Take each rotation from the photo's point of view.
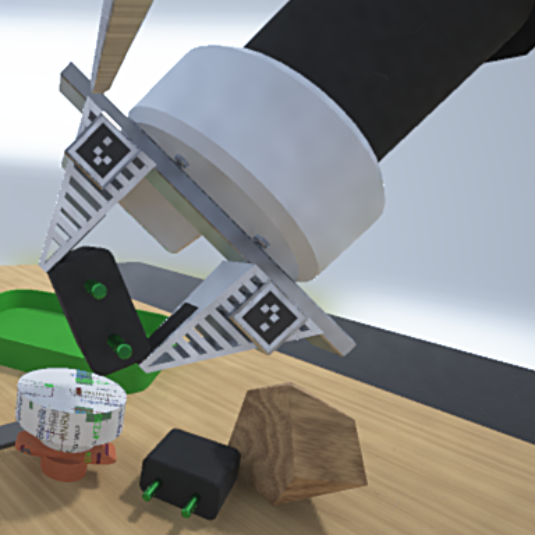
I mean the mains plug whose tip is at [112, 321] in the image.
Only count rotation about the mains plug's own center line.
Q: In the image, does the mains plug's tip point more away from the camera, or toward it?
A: Toward
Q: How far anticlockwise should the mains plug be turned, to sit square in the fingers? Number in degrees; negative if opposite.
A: 22
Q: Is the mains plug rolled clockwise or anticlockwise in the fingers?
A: Clockwise
